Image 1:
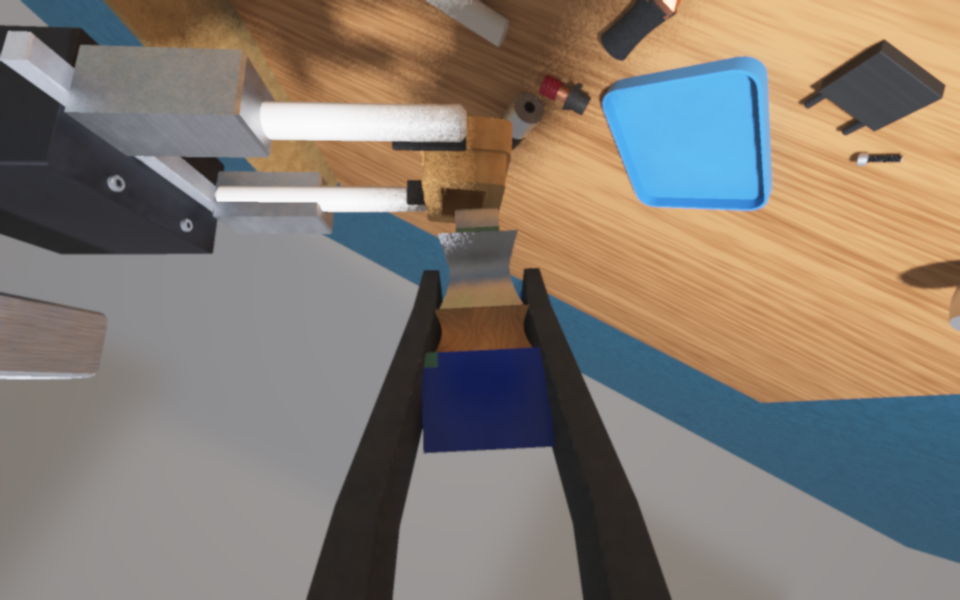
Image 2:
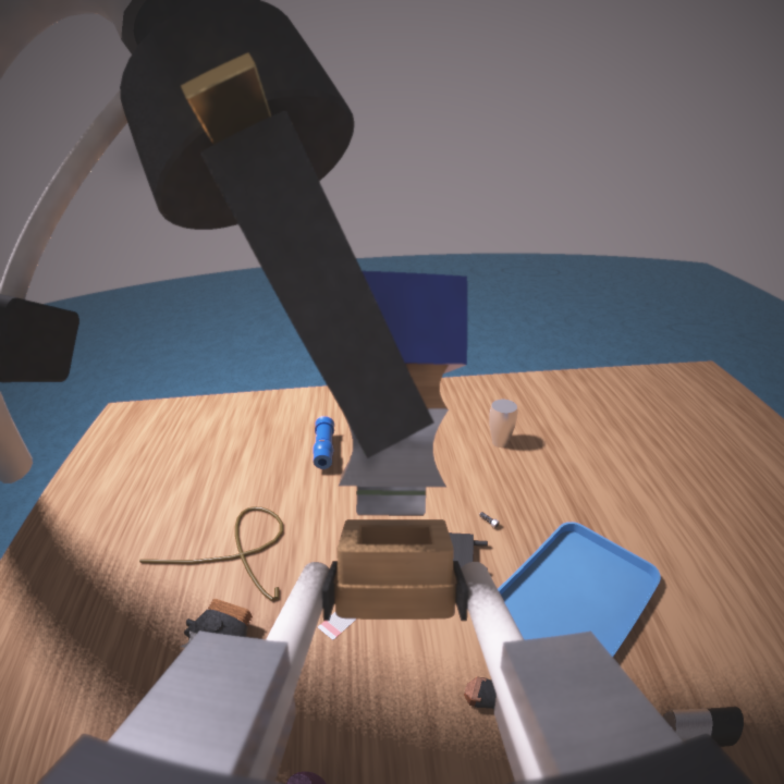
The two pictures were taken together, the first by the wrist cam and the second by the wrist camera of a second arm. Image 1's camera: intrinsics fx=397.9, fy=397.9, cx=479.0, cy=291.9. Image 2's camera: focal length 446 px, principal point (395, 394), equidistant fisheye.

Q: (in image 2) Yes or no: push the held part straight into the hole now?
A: No. Swing the held part's rear end 6° to the near side, pivoting on its tip. Turn it 4° clockwise, as seen from its rear end. Move the held part 1.9 mm right and 5.7 mm to the near side. Then push it straight in.

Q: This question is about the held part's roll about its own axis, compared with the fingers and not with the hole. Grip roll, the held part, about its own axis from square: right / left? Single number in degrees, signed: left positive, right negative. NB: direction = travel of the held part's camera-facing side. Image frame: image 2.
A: 0
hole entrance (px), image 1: (462, 205)
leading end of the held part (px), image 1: (476, 220)
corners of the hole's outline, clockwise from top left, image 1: (440, 188), (486, 192), (481, 219), (442, 216)
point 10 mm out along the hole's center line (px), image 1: (460, 230)
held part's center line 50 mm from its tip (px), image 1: (484, 357)
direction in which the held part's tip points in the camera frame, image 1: [-0.05, -0.98, 0.20]
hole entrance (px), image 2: (395, 534)
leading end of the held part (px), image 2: (389, 510)
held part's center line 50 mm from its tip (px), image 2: (393, 363)
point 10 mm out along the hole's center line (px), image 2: (395, 506)
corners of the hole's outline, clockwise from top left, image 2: (361, 525), (429, 525), (432, 543), (357, 543)
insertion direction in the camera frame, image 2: [0.00, 1.00, 0.08]
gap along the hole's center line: 6.4 mm
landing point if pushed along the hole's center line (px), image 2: (389, 528)
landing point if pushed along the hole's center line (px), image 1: (478, 204)

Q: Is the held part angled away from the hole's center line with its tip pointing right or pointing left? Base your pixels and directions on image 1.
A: left

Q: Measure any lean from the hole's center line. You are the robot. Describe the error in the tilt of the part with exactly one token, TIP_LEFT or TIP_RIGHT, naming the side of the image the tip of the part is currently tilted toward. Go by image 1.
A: TIP_LEFT

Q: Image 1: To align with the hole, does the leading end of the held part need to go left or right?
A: left

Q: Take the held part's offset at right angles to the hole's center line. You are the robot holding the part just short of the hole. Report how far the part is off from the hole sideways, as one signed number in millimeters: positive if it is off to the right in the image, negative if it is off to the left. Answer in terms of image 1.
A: +5.7 mm
